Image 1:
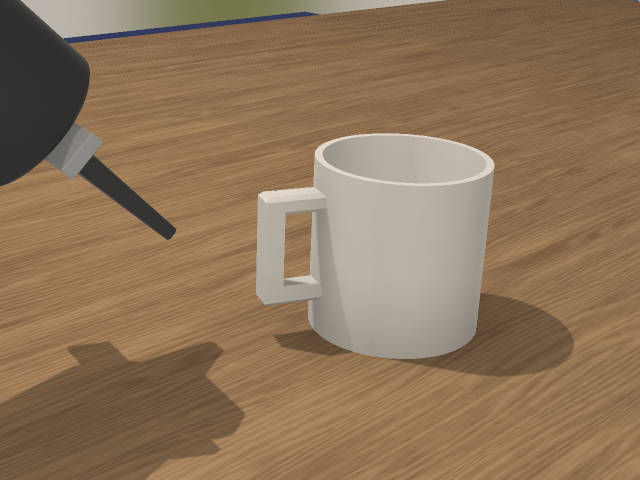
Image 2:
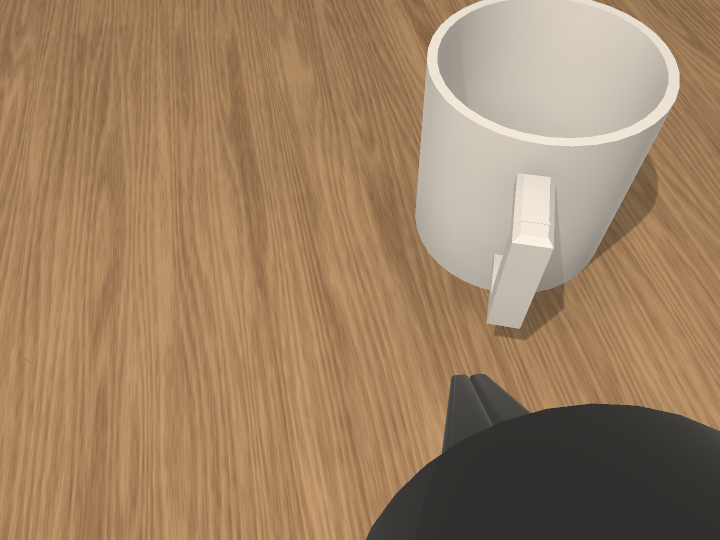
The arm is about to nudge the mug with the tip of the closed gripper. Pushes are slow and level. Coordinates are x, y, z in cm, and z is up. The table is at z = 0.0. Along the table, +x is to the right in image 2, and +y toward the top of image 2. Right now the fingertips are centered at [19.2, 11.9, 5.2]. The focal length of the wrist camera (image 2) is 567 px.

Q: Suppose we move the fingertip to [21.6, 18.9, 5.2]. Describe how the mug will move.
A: It slides along with almost no turn.
